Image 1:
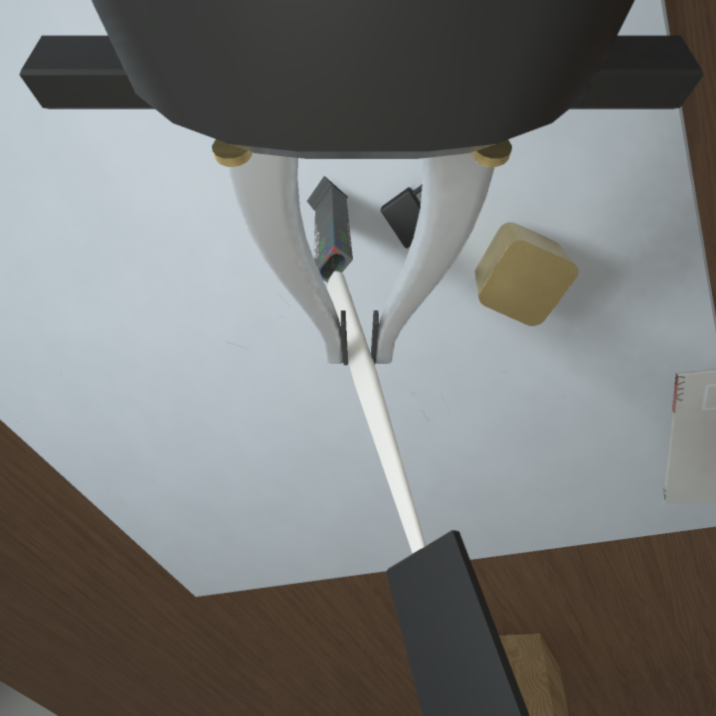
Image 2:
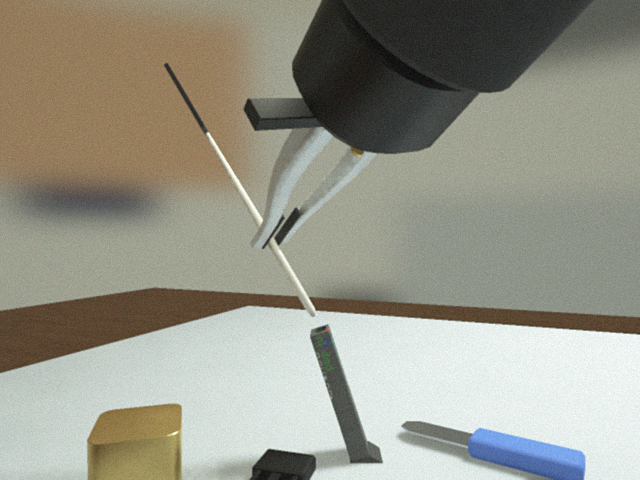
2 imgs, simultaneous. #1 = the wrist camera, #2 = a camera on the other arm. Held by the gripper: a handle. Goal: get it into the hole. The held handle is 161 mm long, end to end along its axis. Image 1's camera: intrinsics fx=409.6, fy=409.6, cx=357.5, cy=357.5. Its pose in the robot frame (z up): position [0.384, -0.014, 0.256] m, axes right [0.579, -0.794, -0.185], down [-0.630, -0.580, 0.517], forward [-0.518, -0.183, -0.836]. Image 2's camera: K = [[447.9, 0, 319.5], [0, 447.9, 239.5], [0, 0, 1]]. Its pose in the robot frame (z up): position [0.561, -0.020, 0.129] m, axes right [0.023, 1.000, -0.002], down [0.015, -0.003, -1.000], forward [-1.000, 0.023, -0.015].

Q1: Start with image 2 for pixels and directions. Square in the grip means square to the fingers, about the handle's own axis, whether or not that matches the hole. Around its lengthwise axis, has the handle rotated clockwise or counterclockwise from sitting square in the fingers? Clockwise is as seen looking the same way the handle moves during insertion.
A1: Clockwise
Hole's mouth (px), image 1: (332, 266)
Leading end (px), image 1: (333, 276)
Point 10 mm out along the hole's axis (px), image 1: (333, 277)
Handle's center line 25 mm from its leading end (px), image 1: (345, 313)
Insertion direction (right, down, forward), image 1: [-0.06, -0.68, 0.73]
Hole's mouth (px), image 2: (319, 329)
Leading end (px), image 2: (314, 315)
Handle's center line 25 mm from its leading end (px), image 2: (292, 278)
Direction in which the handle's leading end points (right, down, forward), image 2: [0.51, 0.86, 0.01]
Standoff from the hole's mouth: 8.7 mm
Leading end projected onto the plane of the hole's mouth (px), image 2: (318, 329)
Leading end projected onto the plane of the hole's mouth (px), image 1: (333, 266)

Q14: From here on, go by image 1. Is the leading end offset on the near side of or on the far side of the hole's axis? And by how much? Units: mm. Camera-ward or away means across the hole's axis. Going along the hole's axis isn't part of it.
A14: 0.2 mm to the far side
